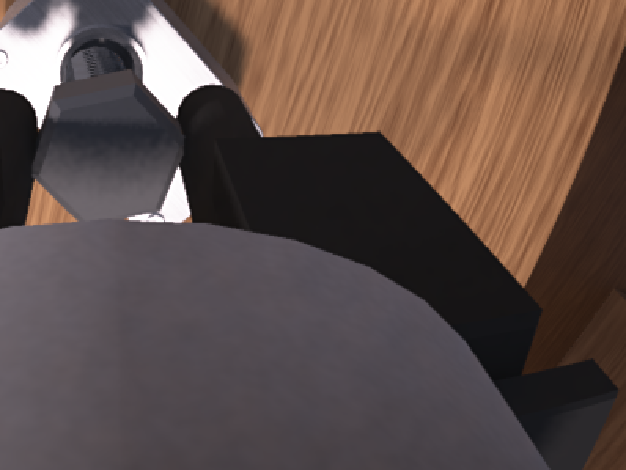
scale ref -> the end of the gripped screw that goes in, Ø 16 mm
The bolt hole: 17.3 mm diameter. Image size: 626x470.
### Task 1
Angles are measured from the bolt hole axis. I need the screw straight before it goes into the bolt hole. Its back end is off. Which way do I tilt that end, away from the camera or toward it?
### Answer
Away from the camera.
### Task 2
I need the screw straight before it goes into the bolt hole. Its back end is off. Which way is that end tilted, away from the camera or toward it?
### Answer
Toward the camera.
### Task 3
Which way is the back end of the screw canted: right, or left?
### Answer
It's canted right.
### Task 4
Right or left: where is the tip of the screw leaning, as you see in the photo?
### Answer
left
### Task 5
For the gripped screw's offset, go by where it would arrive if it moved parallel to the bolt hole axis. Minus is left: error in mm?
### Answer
-1.5 mm
